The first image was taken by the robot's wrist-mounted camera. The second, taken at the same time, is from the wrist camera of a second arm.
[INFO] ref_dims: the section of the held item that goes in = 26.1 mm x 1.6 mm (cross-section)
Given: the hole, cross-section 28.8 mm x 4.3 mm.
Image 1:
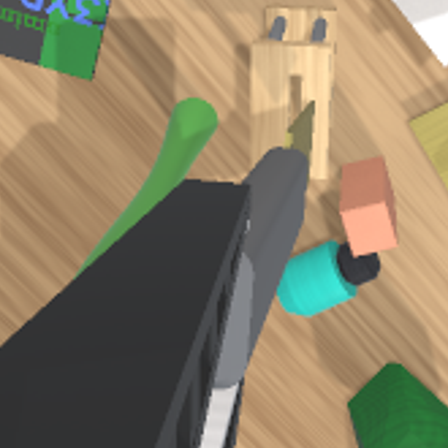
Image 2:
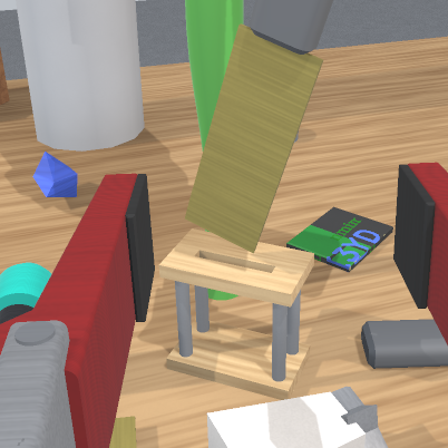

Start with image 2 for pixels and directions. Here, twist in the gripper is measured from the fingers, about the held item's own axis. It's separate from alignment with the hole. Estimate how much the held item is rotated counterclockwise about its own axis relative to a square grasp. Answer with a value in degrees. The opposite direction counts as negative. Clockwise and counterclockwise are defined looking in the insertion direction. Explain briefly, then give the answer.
Across its tip, its midline runs from [185, 218] to [253, 253]
Square in the fingers, that would run from [185, 218] to [253, 253]
So it's rolled about 0°
Answer: 0

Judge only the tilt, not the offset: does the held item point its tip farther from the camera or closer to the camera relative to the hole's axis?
farther

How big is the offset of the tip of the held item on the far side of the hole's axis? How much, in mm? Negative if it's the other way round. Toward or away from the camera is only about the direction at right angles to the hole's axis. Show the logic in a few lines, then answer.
Image 2: tip at [219, 235], hole at [234, 261]
Image 1: tip at [310, 140], hole at [294, 115]
Let g be the gap along the axis, d the offset away from image 2's camera, and s the offset to the right in image 2
s ≈ -5.0 mm
In image 2 it looks 8.6 mm out along the axis: 0.83 g + 0.55 d + 0.01 s = 8.6
In image 1 it looks 6.7 mm across the axis (right is positive): -0.83 d - 0.56 s = 6.7
Solving: g = 13.5 mm, d = -4.7 mm
Answer: -4.7

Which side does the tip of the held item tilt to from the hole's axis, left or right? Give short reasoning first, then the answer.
Tip at [219, 235]
50 mm back along its center line: [261, 102]
If it were straight, that would be at [214, 91]
The difference has a component of 46.2 px right
At about 3.39 px/mm, that's 46.2 / 3.39 = 13.6 mm
Its back end leans asin(13.6 / 50) = 16° that way, so its tip points left
Answer: left

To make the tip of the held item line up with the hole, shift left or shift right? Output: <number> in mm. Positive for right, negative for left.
5.0

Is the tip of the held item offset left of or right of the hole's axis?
left
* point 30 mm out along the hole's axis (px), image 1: [286, 155]
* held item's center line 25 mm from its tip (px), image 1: [303, 154]
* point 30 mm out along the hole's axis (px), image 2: [233, 184]
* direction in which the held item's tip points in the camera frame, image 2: [-0.29, 0.81, 0.51]
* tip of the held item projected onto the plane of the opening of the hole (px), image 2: [220, 269]
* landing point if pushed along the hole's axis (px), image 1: [313, 122]
